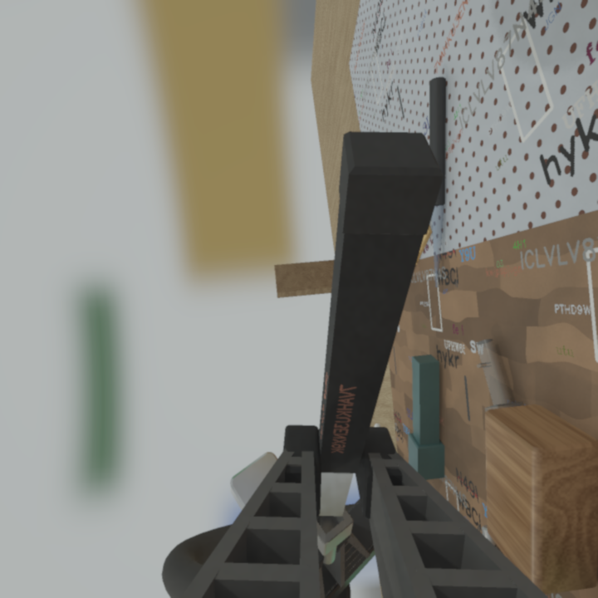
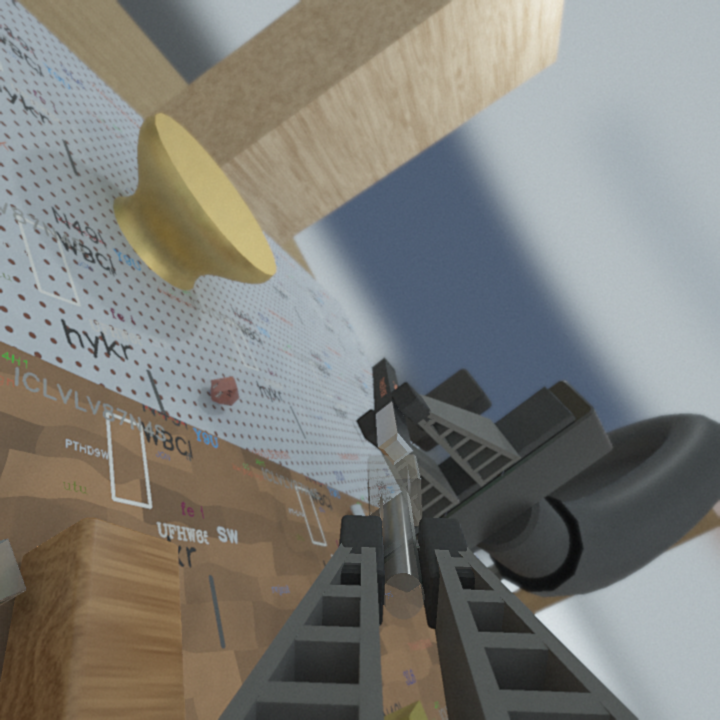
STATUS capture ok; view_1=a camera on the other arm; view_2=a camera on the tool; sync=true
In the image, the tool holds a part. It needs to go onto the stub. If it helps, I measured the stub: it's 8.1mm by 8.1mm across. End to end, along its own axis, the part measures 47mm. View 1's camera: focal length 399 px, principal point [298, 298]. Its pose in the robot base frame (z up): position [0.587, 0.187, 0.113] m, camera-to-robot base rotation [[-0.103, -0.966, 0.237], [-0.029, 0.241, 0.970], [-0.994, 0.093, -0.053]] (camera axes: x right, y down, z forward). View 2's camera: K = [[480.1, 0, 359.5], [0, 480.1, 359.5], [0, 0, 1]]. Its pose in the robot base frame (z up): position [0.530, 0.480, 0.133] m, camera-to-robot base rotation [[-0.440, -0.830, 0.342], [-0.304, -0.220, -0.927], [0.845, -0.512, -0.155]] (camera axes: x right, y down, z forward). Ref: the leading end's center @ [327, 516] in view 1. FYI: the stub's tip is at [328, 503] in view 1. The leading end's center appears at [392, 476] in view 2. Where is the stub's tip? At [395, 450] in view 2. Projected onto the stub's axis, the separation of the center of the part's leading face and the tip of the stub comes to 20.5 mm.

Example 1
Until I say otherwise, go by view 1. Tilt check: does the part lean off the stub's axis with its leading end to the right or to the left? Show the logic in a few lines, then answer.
Leading end at [327, 516]
30 mm back along its center line: [326, 540]
If it were straight, that would be at [323, 538]
The difference has a component of 2.6 px to the right
At about 2.47 px/mm, that's 2.6 / 2.47 = 1.1 mm
Its rear end leans asin(1.1 / 30) = 2° that way, so its leading end points to the left
Answer: left

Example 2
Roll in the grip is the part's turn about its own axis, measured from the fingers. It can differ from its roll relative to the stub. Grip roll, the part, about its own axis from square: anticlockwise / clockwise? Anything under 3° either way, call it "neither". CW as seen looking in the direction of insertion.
anticlockwise

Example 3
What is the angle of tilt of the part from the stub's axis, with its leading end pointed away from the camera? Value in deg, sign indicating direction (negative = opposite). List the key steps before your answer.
Leading end at [327, 516]
30 mm back along its center line: [326, 540]
If it were straight, that would be at [323, 538]
The difference has a component of 1.2 px nearer to the camera
At about 2.72 px/mm, that's 1.2 / 2.72 = 0.4 mm
Its rear end leans asin(0.4 / 30) = 1° that way, so its leading end points further from the camera
Answer: 1

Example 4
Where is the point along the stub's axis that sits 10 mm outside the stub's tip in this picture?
[326, 513]

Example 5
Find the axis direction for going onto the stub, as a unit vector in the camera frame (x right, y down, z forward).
[0.01, -0.70, -0.72]

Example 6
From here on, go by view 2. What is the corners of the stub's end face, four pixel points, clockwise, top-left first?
[383, 449], [397, 439], [407, 451], [394, 461]

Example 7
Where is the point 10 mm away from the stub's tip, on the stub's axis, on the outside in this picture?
[397, 463]

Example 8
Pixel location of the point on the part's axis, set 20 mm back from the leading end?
[396, 516]

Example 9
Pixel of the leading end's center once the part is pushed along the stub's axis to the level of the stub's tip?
[389, 448]

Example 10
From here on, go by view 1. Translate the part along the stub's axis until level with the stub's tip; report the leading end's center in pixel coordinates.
[331, 496]
